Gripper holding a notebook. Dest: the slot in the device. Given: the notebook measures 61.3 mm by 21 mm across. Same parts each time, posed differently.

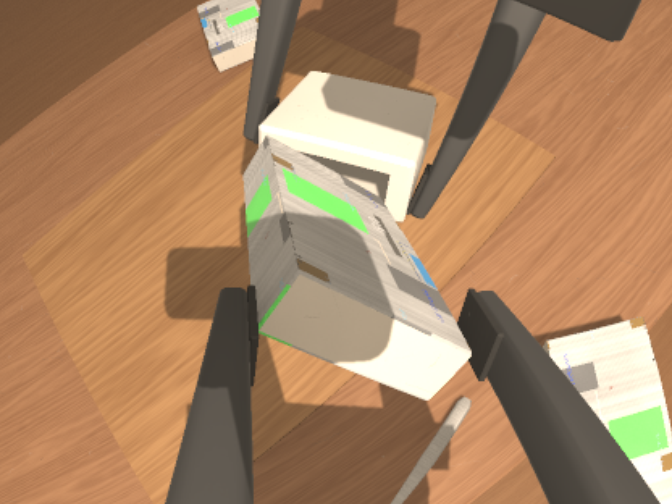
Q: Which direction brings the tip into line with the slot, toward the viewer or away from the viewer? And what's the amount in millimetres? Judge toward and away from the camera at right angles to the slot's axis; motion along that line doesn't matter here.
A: away, 4.9 mm

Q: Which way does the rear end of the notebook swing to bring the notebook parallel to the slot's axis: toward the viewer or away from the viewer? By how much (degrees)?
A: away, 24 deg
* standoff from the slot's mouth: 16.2 mm

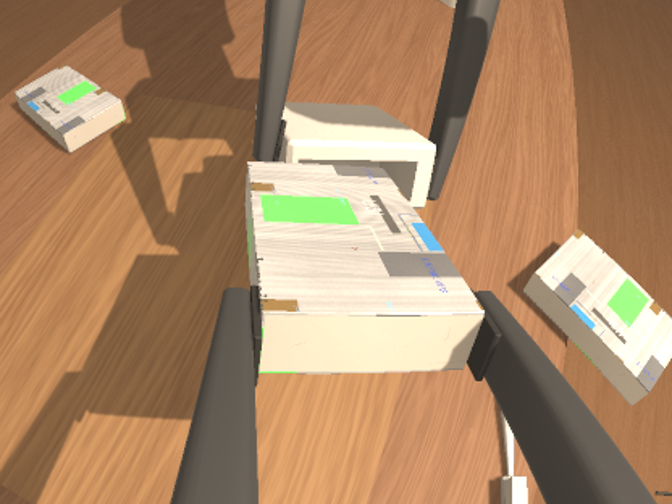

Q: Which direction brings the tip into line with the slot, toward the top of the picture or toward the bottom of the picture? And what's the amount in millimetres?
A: down, 1.5 mm

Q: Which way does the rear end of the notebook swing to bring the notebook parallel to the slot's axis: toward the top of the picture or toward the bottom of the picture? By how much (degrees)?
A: 0 deg
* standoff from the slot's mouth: 7.9 mm
